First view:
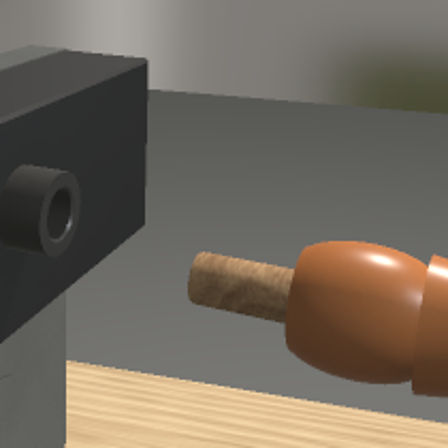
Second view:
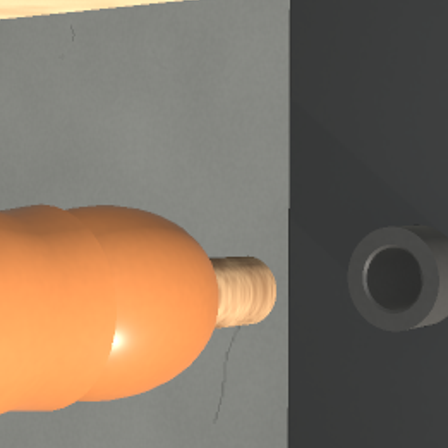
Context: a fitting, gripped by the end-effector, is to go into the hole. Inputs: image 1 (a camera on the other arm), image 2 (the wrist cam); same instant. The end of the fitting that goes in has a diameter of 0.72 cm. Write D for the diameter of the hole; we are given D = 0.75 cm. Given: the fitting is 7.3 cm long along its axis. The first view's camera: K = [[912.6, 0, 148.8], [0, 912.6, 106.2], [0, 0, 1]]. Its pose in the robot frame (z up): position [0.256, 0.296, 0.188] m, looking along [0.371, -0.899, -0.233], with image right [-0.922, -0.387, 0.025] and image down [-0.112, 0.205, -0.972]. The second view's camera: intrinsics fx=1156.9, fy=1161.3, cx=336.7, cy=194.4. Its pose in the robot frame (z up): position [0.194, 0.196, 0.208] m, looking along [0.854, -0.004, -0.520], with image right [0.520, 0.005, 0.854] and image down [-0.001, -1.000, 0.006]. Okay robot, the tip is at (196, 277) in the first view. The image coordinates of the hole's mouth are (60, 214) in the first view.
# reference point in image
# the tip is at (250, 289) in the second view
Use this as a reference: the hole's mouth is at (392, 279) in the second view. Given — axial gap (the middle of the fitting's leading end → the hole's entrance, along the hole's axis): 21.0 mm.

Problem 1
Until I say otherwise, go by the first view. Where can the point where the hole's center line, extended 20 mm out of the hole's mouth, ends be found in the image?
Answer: (191, 237)
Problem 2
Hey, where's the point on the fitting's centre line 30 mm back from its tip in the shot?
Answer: (422, 323)
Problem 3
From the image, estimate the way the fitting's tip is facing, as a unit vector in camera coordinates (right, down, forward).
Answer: [-0.91, -0.12, 0.39]
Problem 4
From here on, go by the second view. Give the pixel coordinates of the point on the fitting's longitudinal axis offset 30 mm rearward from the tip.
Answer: (41, 307)
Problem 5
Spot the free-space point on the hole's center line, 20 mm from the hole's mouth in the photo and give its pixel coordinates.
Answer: (300, 291)
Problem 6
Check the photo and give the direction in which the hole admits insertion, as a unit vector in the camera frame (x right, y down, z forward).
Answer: [0.52, 0.00, 0.85]
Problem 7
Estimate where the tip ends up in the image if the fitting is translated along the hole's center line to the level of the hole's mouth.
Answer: (350, 277)
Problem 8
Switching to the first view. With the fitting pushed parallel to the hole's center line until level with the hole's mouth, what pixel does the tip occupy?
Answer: (61, 251)
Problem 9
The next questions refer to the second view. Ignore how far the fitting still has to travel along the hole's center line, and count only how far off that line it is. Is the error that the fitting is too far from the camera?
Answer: Yes
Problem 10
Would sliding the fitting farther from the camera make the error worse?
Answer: Yes
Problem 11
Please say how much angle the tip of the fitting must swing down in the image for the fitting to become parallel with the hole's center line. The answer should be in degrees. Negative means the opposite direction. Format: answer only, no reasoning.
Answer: -1
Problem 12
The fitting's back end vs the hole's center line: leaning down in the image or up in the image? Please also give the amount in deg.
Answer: up, 1°
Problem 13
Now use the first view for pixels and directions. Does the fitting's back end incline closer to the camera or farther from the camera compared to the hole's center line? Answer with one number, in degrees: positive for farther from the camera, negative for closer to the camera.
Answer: -1
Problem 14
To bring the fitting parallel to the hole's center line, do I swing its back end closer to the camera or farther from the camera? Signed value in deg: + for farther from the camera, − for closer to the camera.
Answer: 1
